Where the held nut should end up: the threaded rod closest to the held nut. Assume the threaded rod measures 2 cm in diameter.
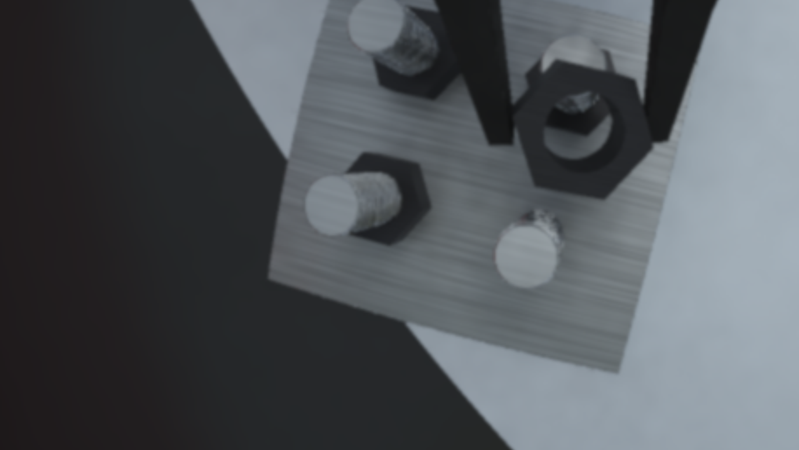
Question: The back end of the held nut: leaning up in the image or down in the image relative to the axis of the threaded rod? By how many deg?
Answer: 13 degrees down
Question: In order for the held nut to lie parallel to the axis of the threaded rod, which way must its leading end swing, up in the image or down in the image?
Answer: Down
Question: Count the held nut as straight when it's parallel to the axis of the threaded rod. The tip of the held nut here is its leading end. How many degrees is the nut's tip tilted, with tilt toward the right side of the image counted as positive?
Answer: -9°
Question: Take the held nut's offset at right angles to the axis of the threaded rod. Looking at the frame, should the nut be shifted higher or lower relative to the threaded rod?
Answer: Higher
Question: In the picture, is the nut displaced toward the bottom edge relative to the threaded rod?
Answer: Yes
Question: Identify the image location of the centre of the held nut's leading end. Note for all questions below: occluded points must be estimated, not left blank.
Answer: (574, 122)
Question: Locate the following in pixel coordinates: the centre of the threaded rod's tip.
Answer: (573, 65)
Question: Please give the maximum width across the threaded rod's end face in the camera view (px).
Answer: 62
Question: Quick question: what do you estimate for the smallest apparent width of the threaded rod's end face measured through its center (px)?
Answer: 60
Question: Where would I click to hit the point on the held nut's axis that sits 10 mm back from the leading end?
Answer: (580, 128)
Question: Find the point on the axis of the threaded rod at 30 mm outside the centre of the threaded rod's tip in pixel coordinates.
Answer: (572, 44)
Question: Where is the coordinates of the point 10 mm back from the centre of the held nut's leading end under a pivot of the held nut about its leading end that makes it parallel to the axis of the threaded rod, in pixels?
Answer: (574, 119)
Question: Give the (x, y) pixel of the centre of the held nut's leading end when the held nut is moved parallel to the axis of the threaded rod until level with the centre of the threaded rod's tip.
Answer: (574, 124)
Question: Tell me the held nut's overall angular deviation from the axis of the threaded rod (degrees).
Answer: 16
